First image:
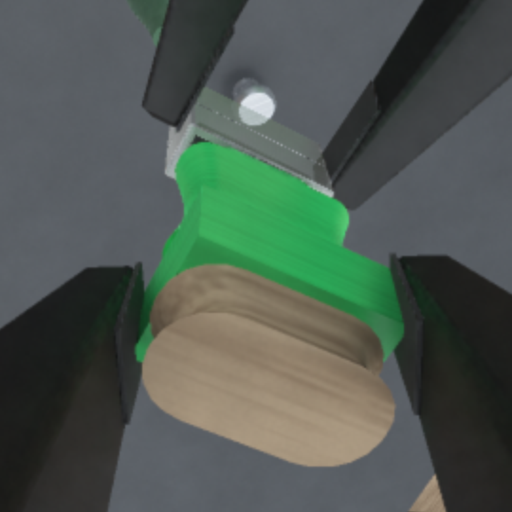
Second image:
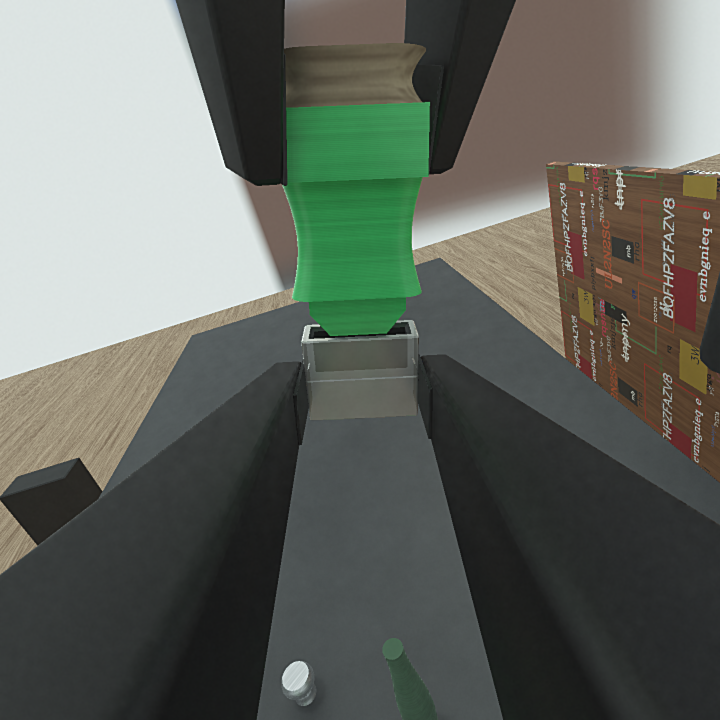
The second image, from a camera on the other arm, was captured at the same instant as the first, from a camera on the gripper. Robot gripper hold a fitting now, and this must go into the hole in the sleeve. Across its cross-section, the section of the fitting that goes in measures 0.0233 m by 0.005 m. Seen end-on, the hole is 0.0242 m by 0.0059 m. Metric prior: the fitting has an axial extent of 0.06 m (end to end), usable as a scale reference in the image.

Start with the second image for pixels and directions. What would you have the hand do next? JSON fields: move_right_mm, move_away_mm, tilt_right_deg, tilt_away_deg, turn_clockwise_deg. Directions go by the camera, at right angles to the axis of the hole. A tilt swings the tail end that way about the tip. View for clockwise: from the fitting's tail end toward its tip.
{"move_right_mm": 0.3, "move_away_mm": 3.7, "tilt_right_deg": 0, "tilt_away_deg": -4, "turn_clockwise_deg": 1}
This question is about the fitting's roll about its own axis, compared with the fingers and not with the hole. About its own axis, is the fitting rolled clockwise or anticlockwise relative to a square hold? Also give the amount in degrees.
clockwise, 30°
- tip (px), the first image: (262, 170)
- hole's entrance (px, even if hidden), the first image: (250, 184)
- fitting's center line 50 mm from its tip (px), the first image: (268, 343)
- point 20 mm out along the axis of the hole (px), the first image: (255, 236)
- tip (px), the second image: (358, 332)
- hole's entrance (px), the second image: (359, 330)
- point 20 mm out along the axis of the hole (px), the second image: (355, 254)
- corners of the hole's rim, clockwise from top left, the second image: (314, 327), (404, 323), (407, 332), (312, 337)
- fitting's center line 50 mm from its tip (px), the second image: (349, 109)
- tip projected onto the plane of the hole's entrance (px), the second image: (358, 336)
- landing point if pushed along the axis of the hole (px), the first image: (261, 168)
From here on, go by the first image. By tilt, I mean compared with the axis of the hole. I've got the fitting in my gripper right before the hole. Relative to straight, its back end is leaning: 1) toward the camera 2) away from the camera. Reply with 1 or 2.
2
